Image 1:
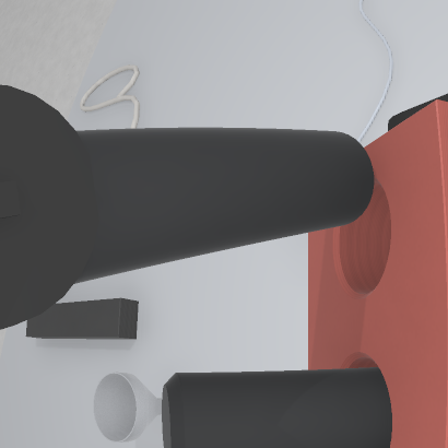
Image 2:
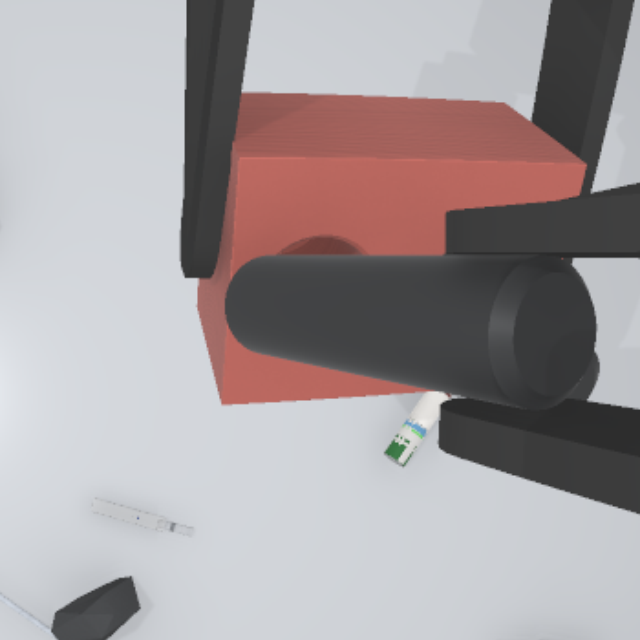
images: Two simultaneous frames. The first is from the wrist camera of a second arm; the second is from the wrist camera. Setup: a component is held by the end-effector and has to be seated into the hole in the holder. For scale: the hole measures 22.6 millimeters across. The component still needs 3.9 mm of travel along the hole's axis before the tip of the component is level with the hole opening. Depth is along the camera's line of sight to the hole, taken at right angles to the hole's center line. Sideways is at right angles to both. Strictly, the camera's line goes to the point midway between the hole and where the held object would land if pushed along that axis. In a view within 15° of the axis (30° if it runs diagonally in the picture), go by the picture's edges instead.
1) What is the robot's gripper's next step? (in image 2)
Tilt the component's back end 26° to the left and 19° further from the camera, pivoting on its tip. Shift the component 10.3 mm to the right and 4.8 mm further from the camera. Then push it straight in.
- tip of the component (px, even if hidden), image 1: [339, 178]
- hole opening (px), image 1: [358, 236]
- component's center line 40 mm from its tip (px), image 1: [172, 193]
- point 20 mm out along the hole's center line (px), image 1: [260, 229]
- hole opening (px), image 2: [317, 291]
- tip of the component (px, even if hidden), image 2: [264, 304]
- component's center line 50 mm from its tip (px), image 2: [431, 321]
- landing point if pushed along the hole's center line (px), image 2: [260, 293]
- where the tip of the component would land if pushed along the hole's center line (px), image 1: [356, 180]
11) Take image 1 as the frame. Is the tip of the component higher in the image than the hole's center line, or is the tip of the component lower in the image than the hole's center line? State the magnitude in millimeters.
higher, 10.9 mm
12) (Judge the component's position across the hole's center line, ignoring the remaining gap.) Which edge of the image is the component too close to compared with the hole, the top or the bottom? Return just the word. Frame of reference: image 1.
top
